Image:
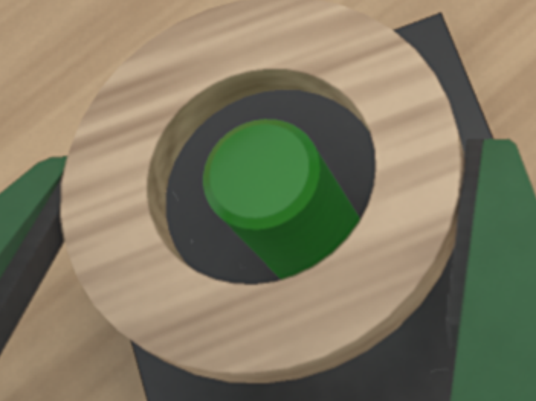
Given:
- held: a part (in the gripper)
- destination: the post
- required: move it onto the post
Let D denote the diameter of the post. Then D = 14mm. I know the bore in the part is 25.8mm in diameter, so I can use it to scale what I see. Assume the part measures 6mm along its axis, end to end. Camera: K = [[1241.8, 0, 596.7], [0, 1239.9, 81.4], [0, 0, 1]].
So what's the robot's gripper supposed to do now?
It's lined up and straight, so slide it straight on.
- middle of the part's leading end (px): (275, 190)
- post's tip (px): (259, 170)
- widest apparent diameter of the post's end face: 102 px
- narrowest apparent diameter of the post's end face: 89 px
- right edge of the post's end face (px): (308, 170)
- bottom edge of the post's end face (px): (253, 217)
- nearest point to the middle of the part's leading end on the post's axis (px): (255, 165)
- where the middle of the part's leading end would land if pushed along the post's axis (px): (279, 195)
